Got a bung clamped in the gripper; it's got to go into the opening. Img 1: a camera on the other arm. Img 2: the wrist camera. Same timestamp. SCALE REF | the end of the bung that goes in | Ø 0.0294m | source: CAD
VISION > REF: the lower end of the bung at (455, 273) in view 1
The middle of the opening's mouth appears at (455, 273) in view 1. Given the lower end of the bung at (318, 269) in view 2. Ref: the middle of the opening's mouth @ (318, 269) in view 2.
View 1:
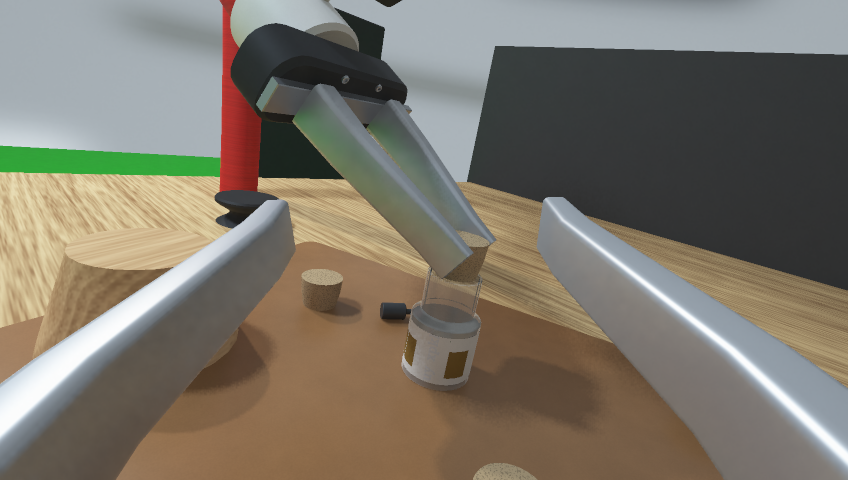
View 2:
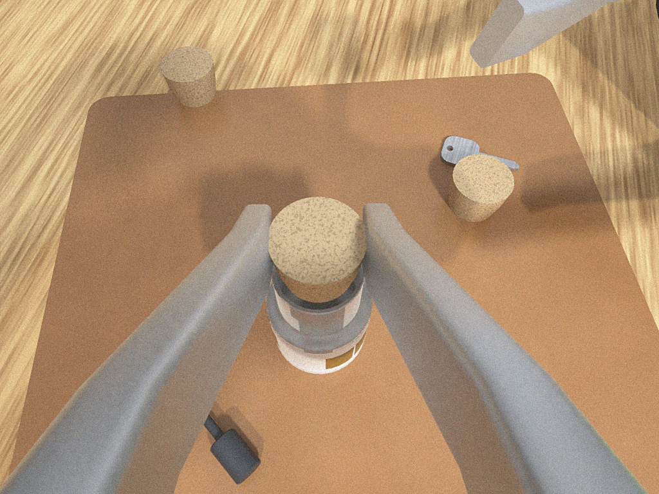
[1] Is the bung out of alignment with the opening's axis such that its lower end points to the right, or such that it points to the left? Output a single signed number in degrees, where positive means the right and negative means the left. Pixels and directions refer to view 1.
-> 0
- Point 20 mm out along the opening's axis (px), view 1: (462, 242)
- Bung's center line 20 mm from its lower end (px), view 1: (462, 241)
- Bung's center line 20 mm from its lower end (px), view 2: (317, 242)
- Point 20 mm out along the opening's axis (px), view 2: (317, 242)
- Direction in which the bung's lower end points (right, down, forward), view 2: [0.00, 0.47, 0.88]
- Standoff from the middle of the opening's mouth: 0.2 mm
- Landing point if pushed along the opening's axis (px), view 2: (318, 269)
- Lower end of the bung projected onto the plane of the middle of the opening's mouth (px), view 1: (455, 273)
